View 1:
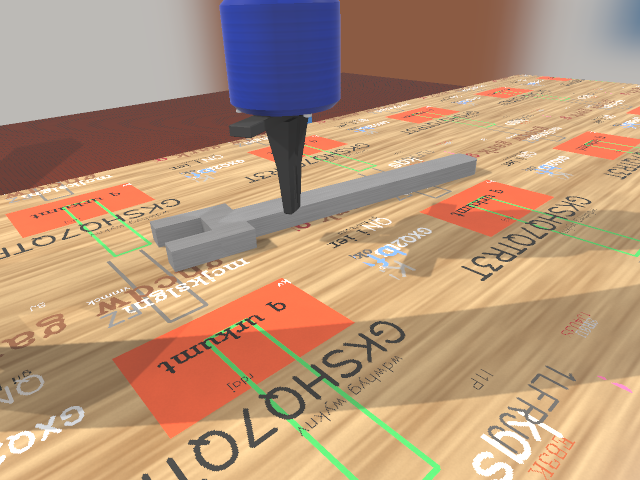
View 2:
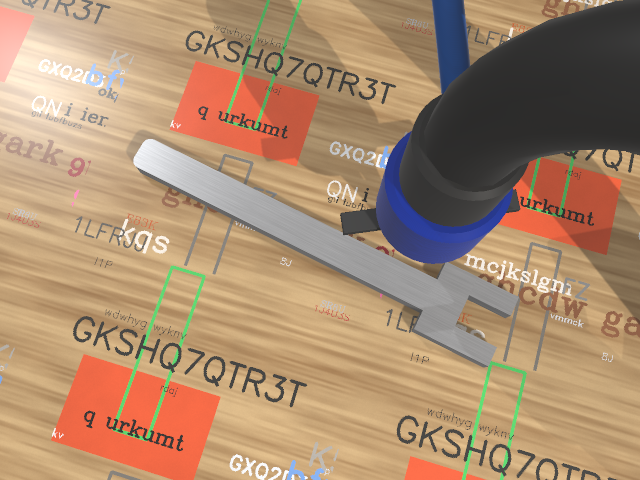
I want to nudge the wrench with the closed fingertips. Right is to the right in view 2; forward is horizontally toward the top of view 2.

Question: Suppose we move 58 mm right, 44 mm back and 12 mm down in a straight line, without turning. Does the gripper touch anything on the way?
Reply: Yes.
